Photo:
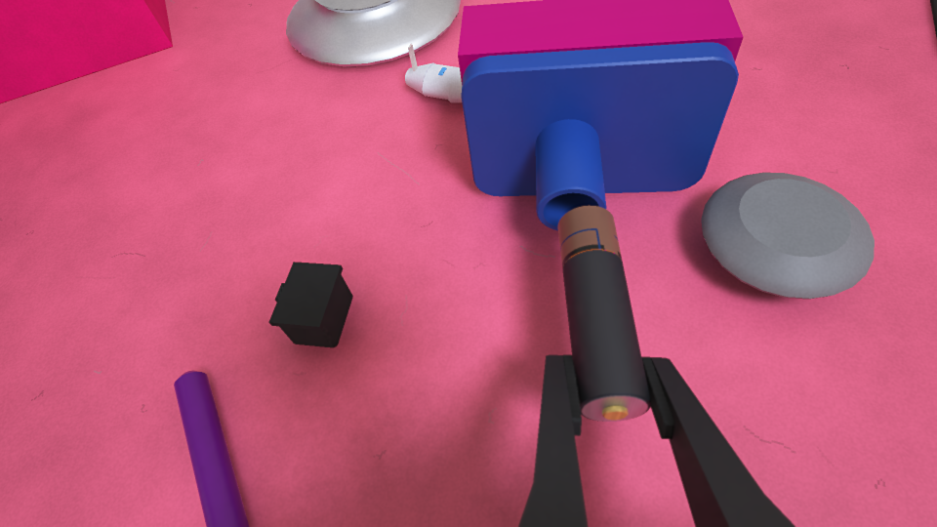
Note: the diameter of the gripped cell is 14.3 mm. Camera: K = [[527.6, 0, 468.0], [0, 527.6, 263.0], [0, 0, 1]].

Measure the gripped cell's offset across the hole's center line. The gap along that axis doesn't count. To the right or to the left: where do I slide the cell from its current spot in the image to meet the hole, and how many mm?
To the left, 3.5 mm
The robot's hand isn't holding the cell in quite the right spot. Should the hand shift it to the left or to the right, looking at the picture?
It should shift it to the left.
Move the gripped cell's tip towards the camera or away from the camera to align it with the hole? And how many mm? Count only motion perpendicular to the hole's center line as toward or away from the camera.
Away, 3.8 mm
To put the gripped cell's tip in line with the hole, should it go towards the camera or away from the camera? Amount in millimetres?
Away, 3.8 mm
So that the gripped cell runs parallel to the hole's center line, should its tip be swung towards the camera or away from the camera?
Towards
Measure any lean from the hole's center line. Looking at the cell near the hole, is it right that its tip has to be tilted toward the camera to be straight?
Yes
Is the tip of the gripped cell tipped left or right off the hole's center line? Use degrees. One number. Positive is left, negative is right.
3
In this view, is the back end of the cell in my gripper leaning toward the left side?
No
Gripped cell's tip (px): (585, 223)
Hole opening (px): (571, 211)
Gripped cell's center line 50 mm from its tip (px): (614, 409)
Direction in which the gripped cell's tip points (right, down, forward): [0.02, -0.79, 0.61]
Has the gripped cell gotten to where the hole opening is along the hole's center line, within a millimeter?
No
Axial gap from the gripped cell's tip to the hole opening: 7.7 mm
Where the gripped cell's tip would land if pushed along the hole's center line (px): (583, 201)
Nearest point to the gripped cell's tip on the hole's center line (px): (572, 233)
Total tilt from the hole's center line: 4°
